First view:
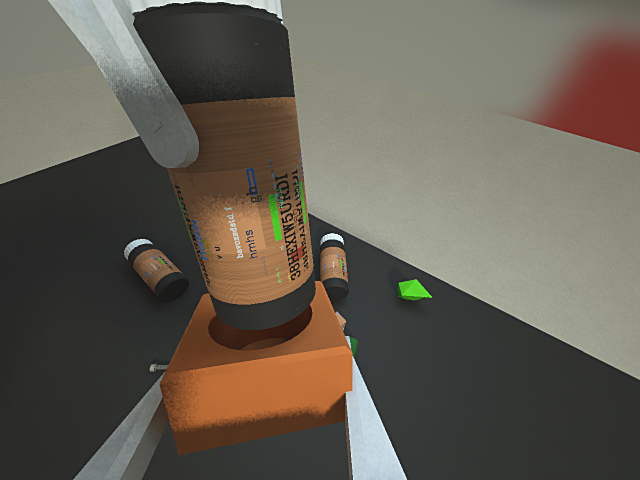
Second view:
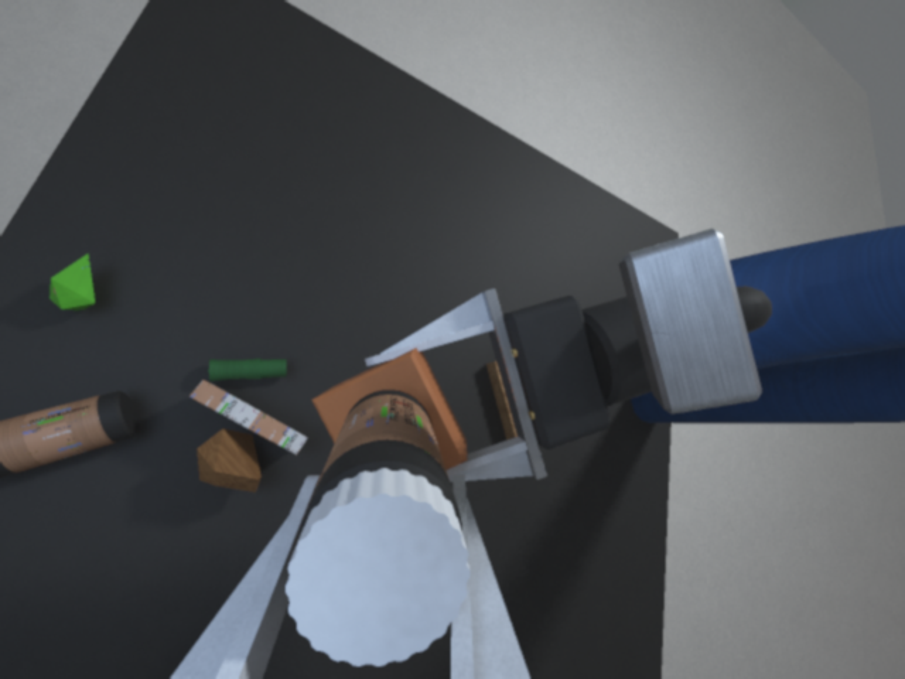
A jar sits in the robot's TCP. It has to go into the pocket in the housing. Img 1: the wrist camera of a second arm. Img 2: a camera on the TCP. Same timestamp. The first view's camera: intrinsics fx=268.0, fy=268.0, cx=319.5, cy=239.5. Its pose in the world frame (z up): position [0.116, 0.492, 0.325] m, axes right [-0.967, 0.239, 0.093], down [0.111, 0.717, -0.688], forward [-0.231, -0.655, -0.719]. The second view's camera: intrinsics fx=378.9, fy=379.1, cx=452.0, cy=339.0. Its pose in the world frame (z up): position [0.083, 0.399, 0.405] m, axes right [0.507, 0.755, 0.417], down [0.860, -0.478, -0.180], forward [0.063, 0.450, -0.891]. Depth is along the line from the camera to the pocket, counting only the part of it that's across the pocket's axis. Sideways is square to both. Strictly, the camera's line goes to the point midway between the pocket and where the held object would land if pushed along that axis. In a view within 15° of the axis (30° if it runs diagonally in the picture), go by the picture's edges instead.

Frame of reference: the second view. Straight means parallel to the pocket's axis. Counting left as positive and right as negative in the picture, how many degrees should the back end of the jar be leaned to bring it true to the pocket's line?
8°
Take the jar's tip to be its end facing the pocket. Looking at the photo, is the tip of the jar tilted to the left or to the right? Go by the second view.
To the left.
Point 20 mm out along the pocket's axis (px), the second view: (381, 447)
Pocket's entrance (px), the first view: (262, 315)
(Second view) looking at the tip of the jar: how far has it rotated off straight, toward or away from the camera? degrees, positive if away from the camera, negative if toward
+5°
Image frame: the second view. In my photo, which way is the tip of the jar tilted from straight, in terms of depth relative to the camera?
Away from the camera
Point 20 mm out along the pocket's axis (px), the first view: (256, 270)
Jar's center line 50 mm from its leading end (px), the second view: (385, 479)
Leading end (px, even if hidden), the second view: (387, 430)
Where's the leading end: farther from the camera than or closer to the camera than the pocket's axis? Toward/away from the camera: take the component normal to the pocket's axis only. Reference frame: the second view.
Closer
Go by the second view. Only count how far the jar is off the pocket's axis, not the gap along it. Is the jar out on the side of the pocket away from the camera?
No
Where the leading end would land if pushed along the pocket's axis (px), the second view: (391, 424)
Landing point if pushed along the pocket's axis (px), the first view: (269, 317)
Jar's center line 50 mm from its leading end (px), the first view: (239, 167)
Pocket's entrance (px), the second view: (389, 431)
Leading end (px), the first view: (267, 296)
